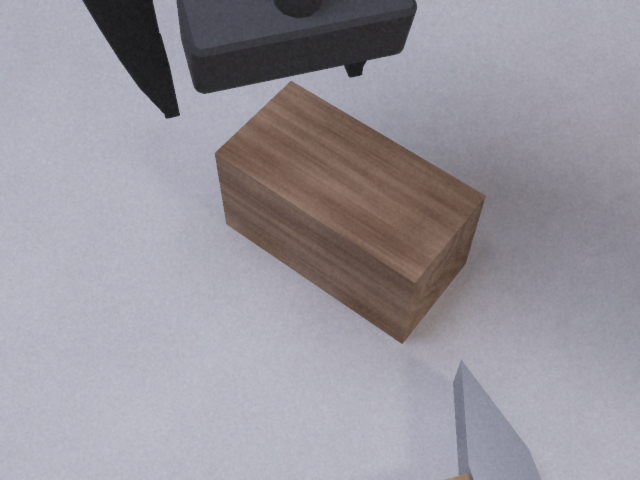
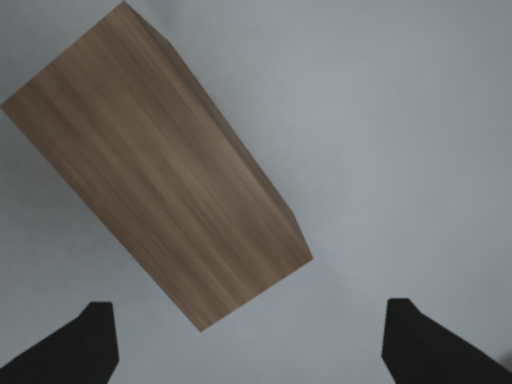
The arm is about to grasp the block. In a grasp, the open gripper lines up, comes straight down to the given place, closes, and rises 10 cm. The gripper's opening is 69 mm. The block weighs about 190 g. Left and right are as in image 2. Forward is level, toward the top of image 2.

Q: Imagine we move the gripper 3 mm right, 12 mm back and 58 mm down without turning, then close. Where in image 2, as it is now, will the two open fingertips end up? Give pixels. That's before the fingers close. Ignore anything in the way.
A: (180, 266) and (334, 265)

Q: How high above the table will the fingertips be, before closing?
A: 34 mm

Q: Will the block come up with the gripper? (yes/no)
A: no
